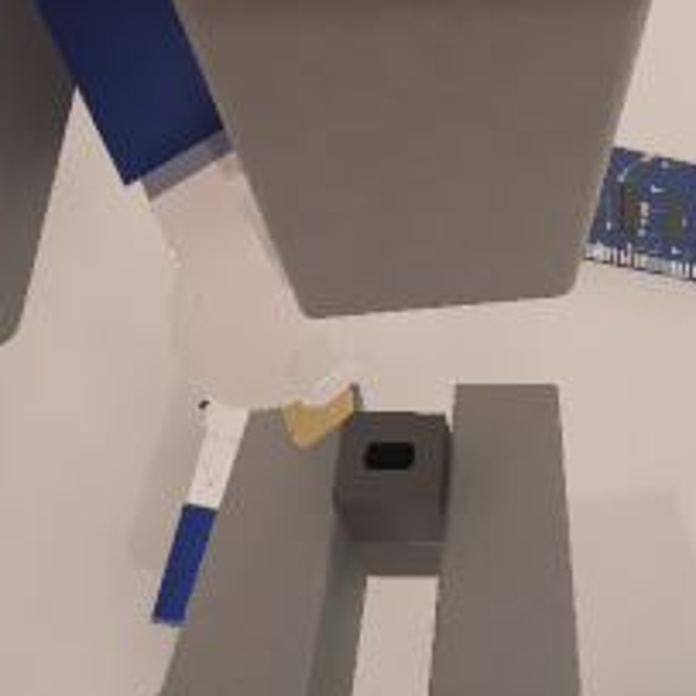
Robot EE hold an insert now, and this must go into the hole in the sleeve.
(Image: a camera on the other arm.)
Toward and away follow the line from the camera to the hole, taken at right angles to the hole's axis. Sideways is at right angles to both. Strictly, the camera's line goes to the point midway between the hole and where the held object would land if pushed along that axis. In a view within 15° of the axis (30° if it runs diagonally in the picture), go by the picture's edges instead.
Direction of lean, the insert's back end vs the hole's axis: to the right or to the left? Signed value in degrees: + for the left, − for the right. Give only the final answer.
-2
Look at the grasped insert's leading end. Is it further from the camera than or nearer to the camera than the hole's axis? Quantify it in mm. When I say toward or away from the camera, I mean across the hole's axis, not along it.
5 mm nearer
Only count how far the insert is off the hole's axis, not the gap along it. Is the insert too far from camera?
No
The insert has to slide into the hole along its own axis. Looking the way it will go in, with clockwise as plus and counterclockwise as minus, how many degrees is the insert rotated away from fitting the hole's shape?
-38°
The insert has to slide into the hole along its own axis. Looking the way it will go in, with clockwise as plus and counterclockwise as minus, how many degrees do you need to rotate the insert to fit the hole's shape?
+38°
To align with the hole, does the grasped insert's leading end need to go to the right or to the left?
Right
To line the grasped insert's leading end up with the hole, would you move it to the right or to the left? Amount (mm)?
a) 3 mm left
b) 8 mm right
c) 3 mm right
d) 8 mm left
c
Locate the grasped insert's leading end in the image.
x=323, y=417
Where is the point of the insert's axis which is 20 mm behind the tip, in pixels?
x=276, y=283
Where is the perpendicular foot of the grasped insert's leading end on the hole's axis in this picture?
x=340, y=321
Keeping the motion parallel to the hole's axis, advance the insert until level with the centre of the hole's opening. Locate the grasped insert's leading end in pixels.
x=378, y=539
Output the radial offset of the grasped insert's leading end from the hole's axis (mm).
6
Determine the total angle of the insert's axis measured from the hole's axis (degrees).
2
